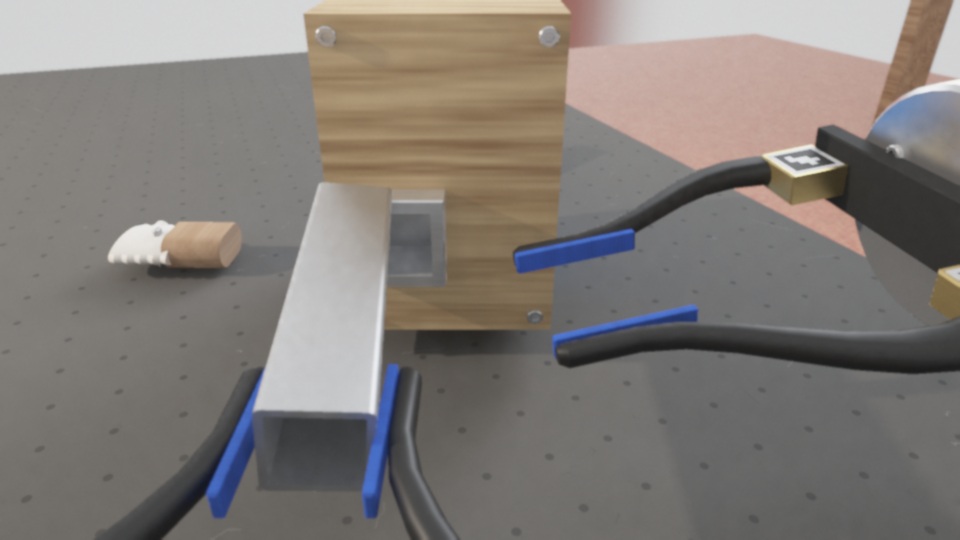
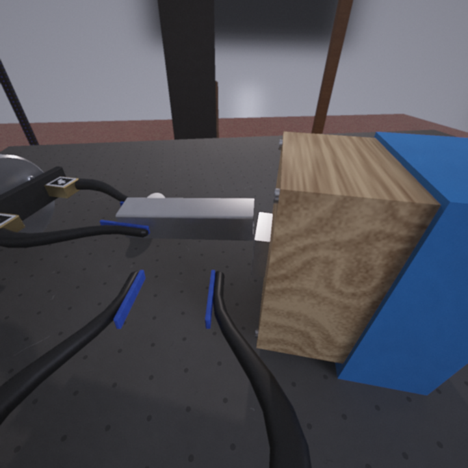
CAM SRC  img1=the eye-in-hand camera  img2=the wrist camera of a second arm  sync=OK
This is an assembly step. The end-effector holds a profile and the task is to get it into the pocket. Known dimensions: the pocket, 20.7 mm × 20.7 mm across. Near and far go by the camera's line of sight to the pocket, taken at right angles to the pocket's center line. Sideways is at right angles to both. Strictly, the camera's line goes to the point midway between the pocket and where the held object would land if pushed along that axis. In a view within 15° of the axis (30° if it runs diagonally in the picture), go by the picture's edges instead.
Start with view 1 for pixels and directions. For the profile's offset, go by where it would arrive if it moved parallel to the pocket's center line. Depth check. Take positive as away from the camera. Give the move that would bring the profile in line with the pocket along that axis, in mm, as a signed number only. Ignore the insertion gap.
+6
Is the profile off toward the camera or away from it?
toward
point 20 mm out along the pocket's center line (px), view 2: (223, 239)
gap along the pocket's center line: 0.003 m
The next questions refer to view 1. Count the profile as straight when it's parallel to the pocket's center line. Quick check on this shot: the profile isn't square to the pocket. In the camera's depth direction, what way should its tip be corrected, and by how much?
Away from the camera, 1.7°
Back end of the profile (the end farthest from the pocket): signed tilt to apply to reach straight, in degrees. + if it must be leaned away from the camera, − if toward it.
-1.7°
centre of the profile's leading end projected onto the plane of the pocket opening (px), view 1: (356, 212)
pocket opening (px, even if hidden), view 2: (255, 243)
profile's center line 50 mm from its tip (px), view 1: (336, 327)
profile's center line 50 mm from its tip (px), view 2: (177, 218)
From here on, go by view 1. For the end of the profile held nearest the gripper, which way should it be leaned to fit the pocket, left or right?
left
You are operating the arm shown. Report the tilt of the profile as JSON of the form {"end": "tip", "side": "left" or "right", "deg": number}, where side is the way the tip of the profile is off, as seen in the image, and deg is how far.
{"end": "tip", "side": "left", "deg": 5.8}
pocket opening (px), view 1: (396, 246)
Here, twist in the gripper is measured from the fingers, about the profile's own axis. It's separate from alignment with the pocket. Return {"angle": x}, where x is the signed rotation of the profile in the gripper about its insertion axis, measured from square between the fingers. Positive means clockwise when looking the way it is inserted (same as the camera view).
{"angle": 7.0}
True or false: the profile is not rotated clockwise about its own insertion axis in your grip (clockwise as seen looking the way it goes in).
False
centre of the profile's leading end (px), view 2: (253, 219)
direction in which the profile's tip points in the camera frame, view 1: [-0.08, -0.55, 0.83]
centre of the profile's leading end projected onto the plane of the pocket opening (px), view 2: (258, 220)
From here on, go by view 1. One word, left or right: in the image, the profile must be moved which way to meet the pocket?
right
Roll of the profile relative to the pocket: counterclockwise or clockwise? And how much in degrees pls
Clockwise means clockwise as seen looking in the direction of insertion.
clockwise, 6.8°
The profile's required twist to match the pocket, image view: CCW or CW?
CCW
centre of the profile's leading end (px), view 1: (355, 216)
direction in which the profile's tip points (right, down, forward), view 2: [1.00, 0.02, -0.10]
